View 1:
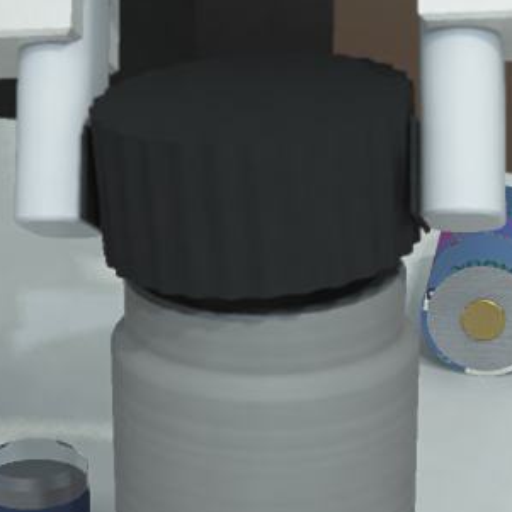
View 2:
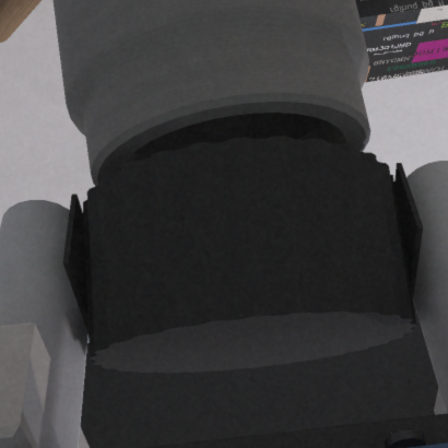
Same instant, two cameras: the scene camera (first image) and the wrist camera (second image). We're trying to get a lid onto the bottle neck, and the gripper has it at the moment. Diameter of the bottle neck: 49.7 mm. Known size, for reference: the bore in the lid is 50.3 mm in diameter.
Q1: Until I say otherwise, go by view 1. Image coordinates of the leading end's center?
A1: [261, 241]
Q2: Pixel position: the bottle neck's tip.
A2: [264, 264]
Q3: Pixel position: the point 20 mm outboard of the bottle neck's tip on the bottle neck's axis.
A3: [264, 156]
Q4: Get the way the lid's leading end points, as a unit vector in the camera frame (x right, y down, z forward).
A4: [0.10, 0.94, 0.33]
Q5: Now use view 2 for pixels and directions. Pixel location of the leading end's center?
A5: [240, 201]
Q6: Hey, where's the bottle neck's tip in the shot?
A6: [234, 166]
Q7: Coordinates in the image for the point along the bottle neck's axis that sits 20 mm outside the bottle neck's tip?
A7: [254, 274]
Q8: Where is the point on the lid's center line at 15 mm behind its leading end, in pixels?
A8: [248, 282]
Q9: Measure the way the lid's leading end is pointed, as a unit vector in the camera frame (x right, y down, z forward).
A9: [-0.11, -0.96, 0.26]
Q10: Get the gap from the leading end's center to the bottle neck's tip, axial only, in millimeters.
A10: 5.5
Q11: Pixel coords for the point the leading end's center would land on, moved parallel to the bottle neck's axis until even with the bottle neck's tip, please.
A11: [235, 173]
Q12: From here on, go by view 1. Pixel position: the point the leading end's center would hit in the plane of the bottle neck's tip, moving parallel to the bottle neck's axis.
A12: [261, 270]
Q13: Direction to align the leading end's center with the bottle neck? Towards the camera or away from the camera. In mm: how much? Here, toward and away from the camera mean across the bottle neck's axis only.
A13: 3.2 mm away
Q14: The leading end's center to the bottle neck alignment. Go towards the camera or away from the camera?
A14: away
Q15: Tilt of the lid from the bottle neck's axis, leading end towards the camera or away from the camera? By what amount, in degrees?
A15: 1° towards
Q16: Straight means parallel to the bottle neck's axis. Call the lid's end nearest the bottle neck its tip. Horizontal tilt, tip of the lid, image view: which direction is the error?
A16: Right
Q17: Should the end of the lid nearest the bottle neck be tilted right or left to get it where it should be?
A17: left
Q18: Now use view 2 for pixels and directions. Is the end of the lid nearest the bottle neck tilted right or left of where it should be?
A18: right
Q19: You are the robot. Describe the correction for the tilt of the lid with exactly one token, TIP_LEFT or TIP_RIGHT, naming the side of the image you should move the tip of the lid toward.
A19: TIP_LEFT
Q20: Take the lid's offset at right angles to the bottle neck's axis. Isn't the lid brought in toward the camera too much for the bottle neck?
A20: No
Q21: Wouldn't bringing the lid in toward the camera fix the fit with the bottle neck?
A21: Yes
